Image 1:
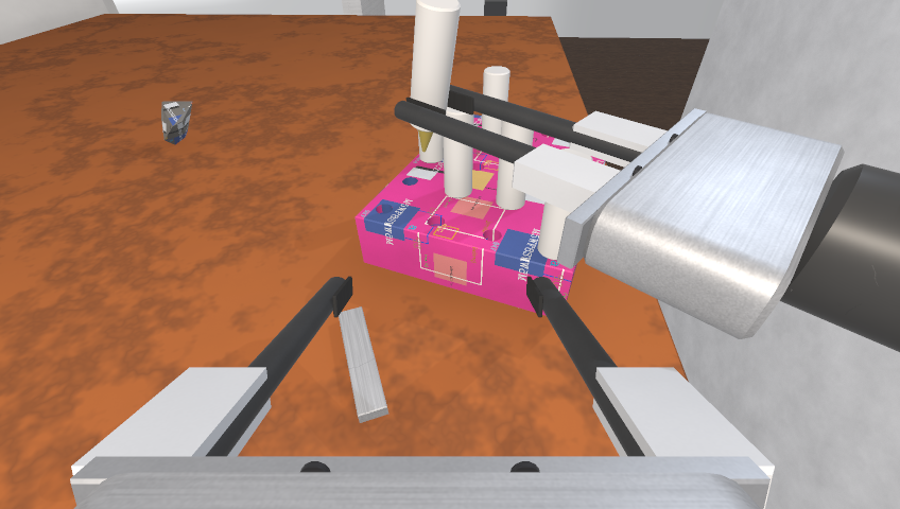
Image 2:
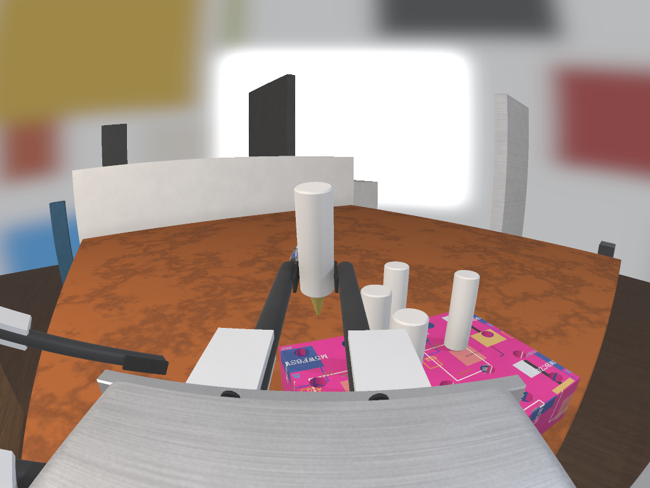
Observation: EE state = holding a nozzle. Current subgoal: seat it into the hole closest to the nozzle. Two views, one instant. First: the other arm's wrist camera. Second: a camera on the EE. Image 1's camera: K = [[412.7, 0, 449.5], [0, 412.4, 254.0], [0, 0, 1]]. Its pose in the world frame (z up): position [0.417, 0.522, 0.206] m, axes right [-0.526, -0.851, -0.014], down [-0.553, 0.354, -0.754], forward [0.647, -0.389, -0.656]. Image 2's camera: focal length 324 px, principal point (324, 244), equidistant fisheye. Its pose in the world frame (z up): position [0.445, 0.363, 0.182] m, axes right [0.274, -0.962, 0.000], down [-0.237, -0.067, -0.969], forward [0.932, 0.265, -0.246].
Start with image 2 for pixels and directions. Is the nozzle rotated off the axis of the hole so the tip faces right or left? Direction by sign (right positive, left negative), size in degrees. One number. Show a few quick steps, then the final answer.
Tip at (318, 314)
50 mm back along its center line: (315, 242)
If it were straight, that would be at (317, 236)
The difference has a component of 2.2 px left
At about 1.77 px/mm, that's 2.2 / 1.77 = 1.2 mm
Its top leans asin(1.2 / 50) = 1° that way, so its tip points right
Answer: 1
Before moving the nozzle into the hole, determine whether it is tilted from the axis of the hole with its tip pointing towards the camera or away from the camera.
Away
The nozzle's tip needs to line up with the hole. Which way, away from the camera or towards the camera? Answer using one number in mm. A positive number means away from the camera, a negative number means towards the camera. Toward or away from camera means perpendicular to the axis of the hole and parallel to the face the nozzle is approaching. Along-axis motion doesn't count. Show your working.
Image 2: tip at (318, 314), hole at (318, 382)
Image 1: tip at (424, 150), hole at (435, 221)
Let g be the gap along the axis, d the offset away from image 2's camera, and s the offset to the right in image 2
s ≈ 0.6 mm
In image 2 it looks 42.8 mm out along the axis: 0.78 g + 0.63 d = 42.8
In image 1 it looks -5.2 mm across the axis (right is positive): -0.72 d + 0.69 s = -5.2
Solving: g = 48.6 mm, d = 7.8 mm
Answer: -7.8
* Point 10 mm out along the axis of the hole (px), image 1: (435, 209)
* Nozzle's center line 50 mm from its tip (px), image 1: (432, 69)
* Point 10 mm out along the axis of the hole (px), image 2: (317, 370)
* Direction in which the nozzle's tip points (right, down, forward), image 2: [0.02, 0.89, 0.45]
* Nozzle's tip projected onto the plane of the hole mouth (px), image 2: (318, 375)
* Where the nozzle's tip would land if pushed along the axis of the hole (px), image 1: (427, 216)
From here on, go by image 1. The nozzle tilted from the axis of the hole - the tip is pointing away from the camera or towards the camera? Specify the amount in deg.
Away, 10 degrees
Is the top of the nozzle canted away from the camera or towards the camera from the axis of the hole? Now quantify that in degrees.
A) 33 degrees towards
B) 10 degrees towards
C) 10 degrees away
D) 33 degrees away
B
